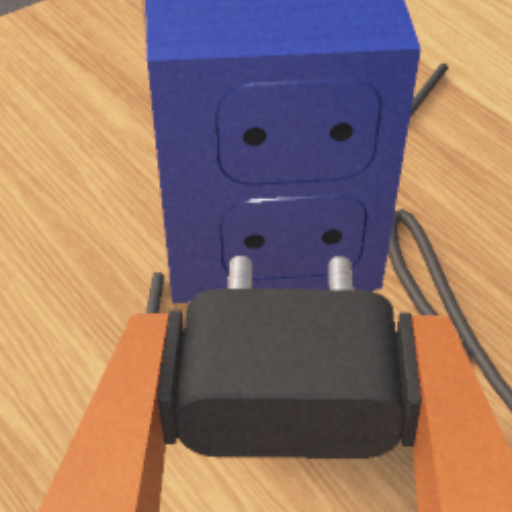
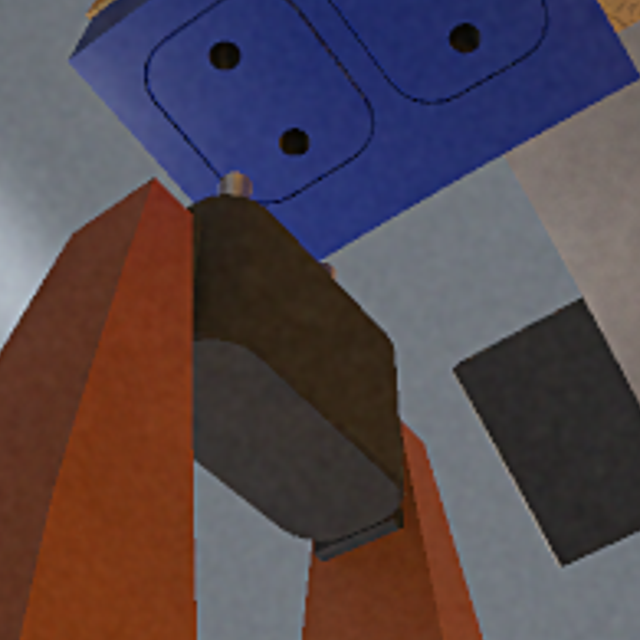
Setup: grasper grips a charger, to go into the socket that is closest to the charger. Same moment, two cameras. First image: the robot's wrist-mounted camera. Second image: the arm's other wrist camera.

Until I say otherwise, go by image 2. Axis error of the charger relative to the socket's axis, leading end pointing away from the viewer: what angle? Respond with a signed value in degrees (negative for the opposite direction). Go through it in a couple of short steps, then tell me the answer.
If it were straight, the charger would be seen about 29° from end-on
It's seen about 38° from end-on
Its rear end leans 38 - 29 = 9° away from the viewer, so its leading end points toward the viewer
So: -9
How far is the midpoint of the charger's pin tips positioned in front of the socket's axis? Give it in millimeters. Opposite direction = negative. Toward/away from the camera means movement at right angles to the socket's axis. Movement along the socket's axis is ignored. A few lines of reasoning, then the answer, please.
Image 2: leading end at (279, 229), socket at (260, 99)
Image 1: leading end at (290, 262), socket at (298, 134)
Let g be the gap along the axis, d the offset away from image 2's camera, and s the offset to the right in image 2
s ≈ 4.5 mm
In image 2 it looks 17.2 mm out along the axis: 0.39 g + 0.92 d - 0.03 s = 17.2
In image 1 it looks 23.7 mm out along the axis: 0.65 g - 0.59 d + 0.48 s = 23.7
Solving: g = 36.3 mm, d = 3.5 mm
So: -3.5
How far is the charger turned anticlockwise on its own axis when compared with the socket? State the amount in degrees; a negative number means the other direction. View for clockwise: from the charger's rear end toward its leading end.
1
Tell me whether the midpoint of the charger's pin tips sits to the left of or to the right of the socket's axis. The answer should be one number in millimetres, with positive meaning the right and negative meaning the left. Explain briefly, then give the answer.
Leading end at (279, 229), socket at (260, 99)
Gap along the axis ≈ 36.3 mm
Pushed straight in, it lands at (286, 122)
Its miss has a component of 28.0 px to the right
Scale that way ≈ 6.16 px/mm
Offset = 28.0 / 6.16 = 4.5 mm
So: 4.5
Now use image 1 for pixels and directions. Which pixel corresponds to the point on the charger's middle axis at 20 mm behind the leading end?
(289, 339)
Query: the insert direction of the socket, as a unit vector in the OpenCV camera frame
[-0.10, -0.76, 0.64]
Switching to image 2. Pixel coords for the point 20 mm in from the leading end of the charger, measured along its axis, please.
(275, 328)
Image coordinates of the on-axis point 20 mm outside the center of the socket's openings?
(254, 151)
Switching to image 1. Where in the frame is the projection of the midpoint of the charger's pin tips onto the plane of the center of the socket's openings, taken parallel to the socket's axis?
(272, 139)
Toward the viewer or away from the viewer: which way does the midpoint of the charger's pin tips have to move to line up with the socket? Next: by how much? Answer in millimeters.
0.2 mm toward
